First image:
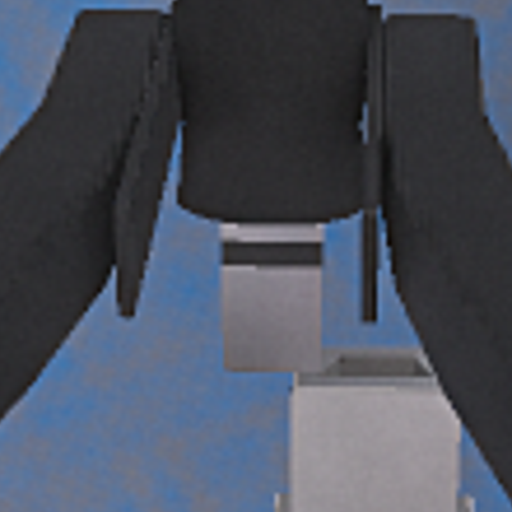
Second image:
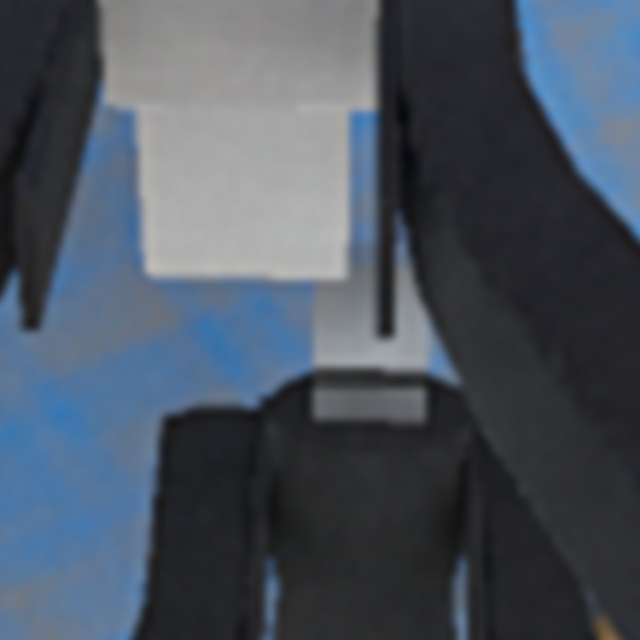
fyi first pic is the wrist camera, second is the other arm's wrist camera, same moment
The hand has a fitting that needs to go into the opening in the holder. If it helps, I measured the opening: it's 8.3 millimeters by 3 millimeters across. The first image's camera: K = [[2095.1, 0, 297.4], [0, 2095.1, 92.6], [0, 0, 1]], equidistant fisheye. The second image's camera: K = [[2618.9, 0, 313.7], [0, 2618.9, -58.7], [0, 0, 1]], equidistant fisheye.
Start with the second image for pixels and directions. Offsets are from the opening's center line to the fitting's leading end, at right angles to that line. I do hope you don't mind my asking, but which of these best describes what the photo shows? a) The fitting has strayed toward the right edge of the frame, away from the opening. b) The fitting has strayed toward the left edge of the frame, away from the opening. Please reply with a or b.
a

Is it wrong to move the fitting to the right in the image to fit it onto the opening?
Yes
